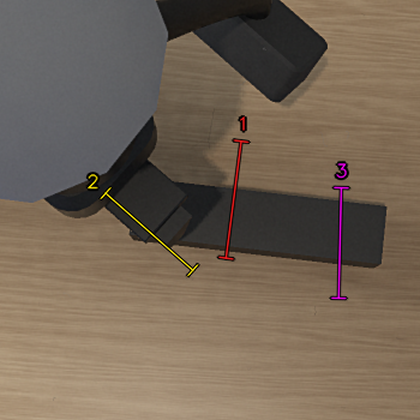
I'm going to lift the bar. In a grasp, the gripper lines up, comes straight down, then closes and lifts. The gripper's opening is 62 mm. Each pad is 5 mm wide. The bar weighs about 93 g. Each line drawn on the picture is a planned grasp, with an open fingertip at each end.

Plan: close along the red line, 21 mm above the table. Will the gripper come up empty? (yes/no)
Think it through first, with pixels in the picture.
Open fingertips: (226, 258) and (241, 141)
Way in: clear.
The fingers overlap it by 6 mm from their tips.
Width at the pads: 30 mm
Once gripped, the pads press on it about 5° from head-on.
Weight: about 93 g
Center of mass: (257, 223), 14 mm horizontally from the middle of where it's gripped
The pads can hold that.
Answer: no
